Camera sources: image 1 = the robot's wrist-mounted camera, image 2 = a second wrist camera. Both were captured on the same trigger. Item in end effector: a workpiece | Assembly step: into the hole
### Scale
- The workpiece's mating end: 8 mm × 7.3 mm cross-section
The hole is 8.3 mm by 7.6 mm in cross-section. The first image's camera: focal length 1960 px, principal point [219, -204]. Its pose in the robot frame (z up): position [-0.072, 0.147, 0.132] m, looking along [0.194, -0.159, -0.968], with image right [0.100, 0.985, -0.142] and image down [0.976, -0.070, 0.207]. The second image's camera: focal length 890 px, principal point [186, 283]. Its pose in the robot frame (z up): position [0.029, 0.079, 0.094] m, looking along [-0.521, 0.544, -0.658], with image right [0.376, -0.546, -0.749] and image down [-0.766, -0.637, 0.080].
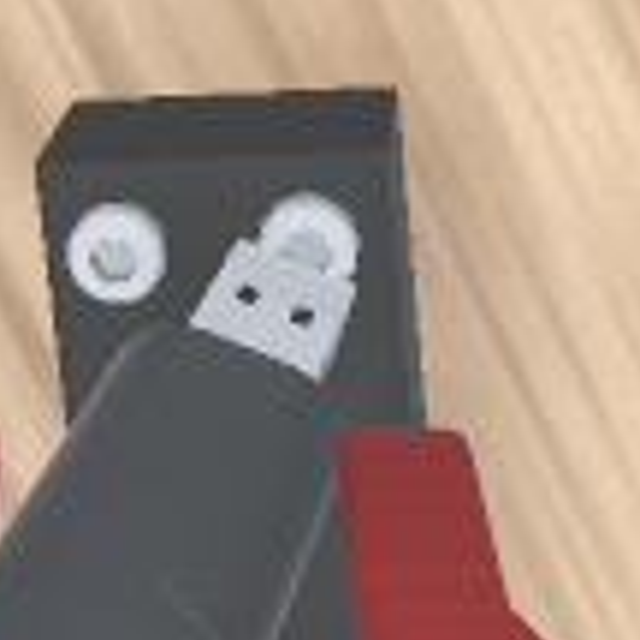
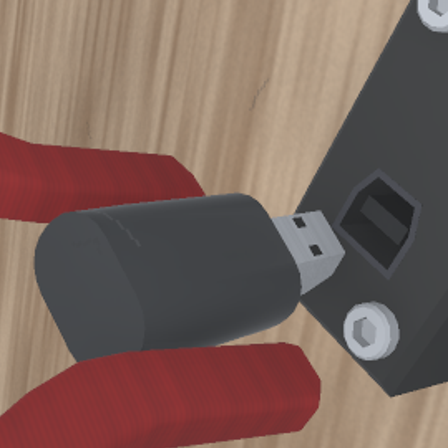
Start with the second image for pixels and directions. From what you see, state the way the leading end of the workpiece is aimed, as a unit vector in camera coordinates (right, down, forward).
[0.63, -0.14, 0.77]

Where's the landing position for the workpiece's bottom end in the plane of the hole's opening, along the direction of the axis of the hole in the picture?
[325, 246]

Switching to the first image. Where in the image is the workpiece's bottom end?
[284, 307]

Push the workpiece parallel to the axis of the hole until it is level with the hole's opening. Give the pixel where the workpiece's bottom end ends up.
[288, 288]

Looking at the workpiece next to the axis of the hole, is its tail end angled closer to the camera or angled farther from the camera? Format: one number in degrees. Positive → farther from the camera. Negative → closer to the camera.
6

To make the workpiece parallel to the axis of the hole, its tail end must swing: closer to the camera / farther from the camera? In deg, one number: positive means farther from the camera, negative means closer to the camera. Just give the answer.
-6

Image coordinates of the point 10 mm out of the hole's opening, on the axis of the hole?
[214, 470]

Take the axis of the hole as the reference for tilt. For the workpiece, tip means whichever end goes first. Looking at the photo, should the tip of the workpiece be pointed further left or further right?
It should be pointed further left.

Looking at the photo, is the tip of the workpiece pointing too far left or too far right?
It's pointing too far right.

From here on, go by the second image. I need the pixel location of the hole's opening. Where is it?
[379, 220]

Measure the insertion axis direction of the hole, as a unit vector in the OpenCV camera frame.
[0.75, -0.08, 0.66]

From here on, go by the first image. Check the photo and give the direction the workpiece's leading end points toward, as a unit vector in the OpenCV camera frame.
[0.30, -0.27, 0.92]

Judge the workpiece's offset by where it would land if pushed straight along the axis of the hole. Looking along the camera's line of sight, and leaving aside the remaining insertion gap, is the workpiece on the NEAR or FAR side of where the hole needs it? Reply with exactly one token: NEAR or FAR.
NEAR

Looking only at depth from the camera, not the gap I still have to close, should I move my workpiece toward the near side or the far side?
Toward the far side.

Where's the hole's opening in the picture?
[236, 388]

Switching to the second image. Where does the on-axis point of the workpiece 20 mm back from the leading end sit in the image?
[203, 270]

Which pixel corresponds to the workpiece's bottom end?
[310, 248]

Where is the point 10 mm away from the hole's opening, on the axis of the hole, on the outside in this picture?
[320, 223]

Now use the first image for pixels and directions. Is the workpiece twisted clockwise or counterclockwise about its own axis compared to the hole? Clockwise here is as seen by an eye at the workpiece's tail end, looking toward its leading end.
clockwise

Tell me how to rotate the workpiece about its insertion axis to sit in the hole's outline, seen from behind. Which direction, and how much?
Counterclockwise, 21 degrees

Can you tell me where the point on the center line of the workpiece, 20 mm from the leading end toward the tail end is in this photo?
[188, 493]

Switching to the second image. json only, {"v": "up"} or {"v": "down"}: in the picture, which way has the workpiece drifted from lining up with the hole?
{"v": "down"}

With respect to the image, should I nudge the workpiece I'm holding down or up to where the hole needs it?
up

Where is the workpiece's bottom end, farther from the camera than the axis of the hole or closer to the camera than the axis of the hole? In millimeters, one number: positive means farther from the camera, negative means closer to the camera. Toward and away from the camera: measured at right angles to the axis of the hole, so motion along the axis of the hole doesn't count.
8

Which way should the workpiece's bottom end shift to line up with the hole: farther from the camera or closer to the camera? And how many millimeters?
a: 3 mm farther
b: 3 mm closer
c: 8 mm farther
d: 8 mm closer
d
